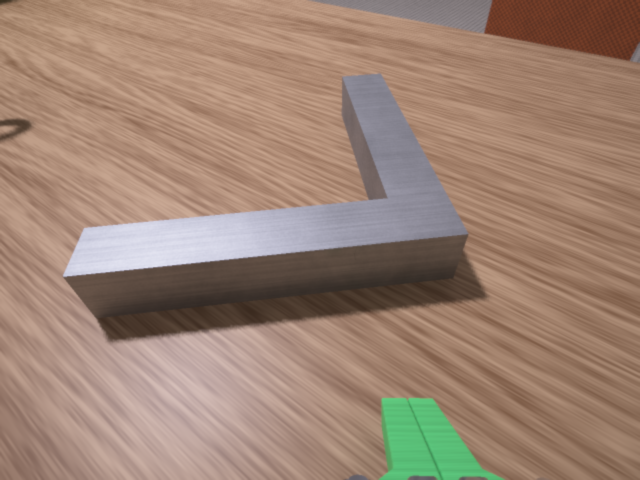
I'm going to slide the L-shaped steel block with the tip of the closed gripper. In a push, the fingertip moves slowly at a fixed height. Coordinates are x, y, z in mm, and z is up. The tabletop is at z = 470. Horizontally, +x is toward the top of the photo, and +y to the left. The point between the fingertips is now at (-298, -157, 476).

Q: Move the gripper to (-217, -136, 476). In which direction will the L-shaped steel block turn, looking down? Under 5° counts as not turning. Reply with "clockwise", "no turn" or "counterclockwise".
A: no turn

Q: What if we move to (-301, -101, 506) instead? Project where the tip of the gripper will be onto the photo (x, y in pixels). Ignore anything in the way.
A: (228, 383)
